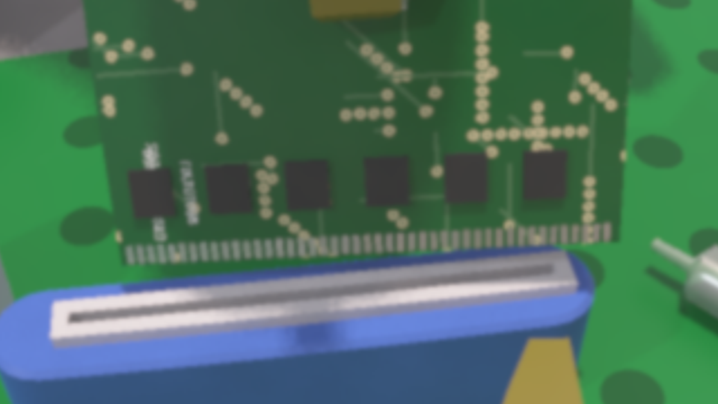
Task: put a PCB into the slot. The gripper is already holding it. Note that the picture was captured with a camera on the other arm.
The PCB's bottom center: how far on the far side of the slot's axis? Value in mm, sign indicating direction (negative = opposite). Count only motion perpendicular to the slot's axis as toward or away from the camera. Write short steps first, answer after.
Bottom at [369, 252], slot at [314, 294]
Gap along the axis ≈ 8.6 mm
Pushed straight in, it lands at [369, 284]
Its miss has a component of 8.1 px away from the camera
Scale that way ≈ 3.93 px/mm
Offset = 8.1 / 3.93 = 2.1 mm
=> 2.1
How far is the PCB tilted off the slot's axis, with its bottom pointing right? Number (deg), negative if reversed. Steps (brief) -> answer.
Bottom at [369, 252]
30 mm back along its center line: [361, 96]
If it were straight, that would be at [370, 123]
The difference has a component of 7.6 px left
At about 5.98 px/mm, that's 7.6 / 5.98 = 1.3 mm
Its upper end leans asin(1.3 / 30) = 2° that way, so its bottom points right
=> 2
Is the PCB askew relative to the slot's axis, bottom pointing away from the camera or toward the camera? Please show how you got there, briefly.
Bottom at [369, 252]
30 mm back along its center line: [361, 96]
If it were straight, that would be at [370, 123]
The difference has a component of 34.2 px away from the camera
At about 3.65 px/mm, that's 34.2 / 3.65 = 9.4 mm
Its upper end leans asin(9.4 / 30) = 18° that way, so its bottom points toward the camera
=> Toward
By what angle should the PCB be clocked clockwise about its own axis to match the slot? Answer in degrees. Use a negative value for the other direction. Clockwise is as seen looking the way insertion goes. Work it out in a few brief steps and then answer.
Across its bottom, its midline runs from [134, 263] to [606, 241]
Matched to the slot, that would run from [130, 277] to [598, 227]
So it's rolled about 7° clockwise
=> -7
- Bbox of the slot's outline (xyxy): [73, 263, 551, 323]
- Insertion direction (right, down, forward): [-0.06, 0.72, 0.69]
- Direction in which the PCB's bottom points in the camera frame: [0.01, 0.90, 0.44]
